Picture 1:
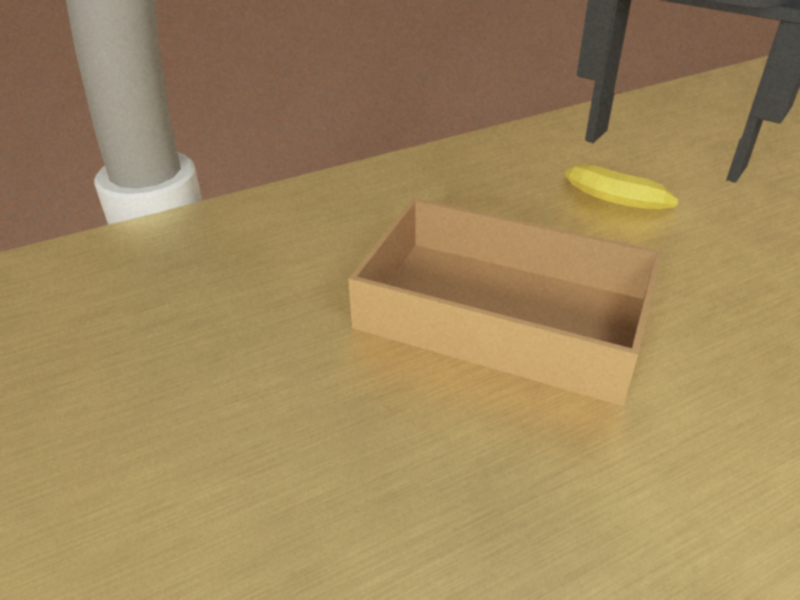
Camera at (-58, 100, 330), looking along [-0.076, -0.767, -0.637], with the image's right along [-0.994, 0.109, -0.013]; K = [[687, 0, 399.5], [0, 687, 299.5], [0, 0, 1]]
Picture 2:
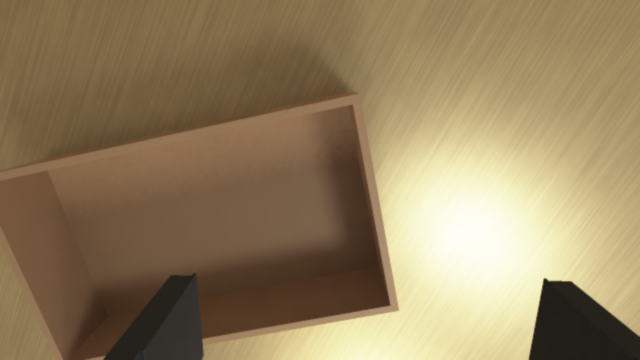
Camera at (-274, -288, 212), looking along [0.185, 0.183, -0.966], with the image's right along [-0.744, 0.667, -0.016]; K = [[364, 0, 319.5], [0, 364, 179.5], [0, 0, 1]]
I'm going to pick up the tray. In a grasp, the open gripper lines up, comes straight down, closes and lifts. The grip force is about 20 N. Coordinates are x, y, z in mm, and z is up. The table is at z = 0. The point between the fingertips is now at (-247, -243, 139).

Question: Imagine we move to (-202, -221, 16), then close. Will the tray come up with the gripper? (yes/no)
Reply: no
